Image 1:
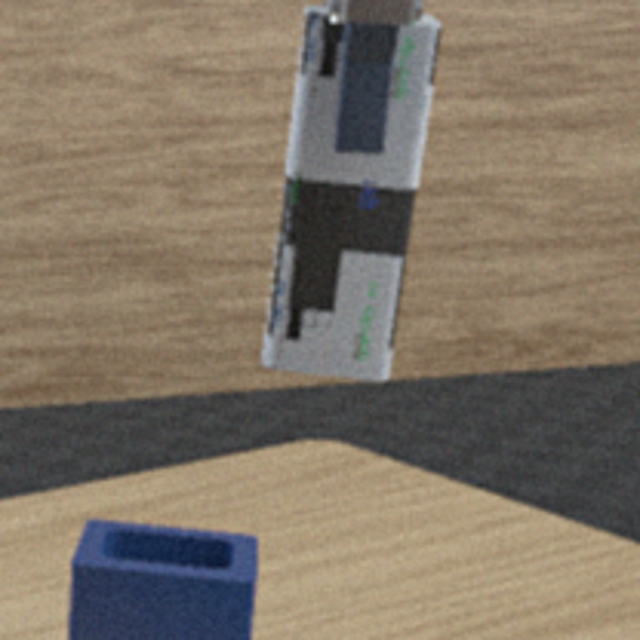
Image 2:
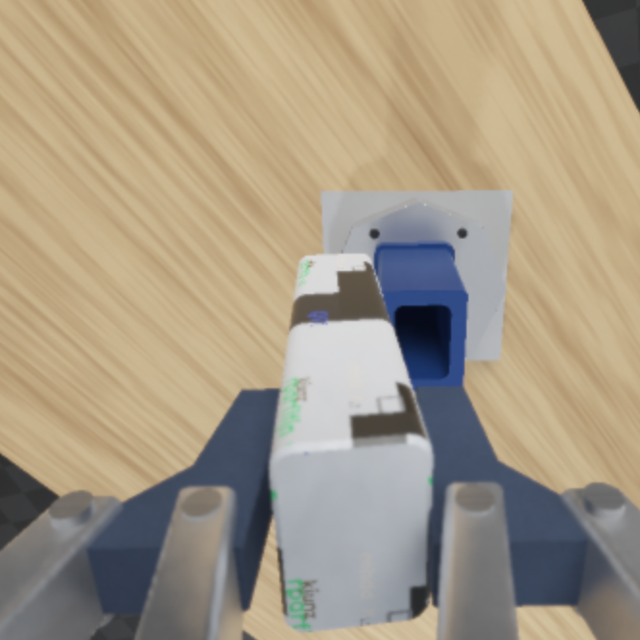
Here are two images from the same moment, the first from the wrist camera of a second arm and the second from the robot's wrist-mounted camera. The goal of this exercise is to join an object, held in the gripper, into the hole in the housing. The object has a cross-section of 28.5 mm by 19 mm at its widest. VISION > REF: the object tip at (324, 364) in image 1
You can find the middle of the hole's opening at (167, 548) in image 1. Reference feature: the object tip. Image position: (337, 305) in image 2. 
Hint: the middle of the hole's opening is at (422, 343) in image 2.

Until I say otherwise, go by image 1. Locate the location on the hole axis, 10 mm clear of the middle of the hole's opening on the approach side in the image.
(170, 507)

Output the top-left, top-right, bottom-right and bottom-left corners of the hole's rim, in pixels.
(107, 527), (234, 540), (232, 571), (97, 557)

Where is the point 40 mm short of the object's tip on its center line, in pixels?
(347, 198)

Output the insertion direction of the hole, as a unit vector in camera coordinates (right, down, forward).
[-0.05, 0.98, 0.21]

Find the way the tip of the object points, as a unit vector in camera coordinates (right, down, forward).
[-0.06, 0.95, 0.32]

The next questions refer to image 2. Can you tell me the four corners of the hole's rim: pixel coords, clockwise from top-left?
(394, 305), (452, 304), (449, 379), (393, 379)

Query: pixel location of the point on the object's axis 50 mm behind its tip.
(344, 406)

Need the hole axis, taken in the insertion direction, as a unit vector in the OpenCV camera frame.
[-0.01, -0.33, 0.94]

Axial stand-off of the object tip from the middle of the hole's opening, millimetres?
40.1 mm

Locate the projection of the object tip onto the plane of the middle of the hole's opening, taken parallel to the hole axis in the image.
(346, 258)

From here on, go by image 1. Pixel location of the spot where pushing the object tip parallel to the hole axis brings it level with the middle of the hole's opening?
(309, 525)

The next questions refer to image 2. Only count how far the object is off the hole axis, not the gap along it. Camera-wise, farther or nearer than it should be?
Nearer

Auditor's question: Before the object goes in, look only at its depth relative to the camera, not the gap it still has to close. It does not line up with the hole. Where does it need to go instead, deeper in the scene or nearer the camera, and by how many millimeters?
Deeper in the scene, 32.5 mm

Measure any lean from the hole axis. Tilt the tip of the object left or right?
Right

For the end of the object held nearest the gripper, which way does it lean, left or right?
right

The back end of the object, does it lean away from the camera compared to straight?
No

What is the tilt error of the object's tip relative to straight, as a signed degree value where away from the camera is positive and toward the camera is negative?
+2°

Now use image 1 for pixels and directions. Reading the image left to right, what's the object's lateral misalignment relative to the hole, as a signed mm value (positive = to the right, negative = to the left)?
+32.0 mm

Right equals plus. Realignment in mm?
-32.0 mm
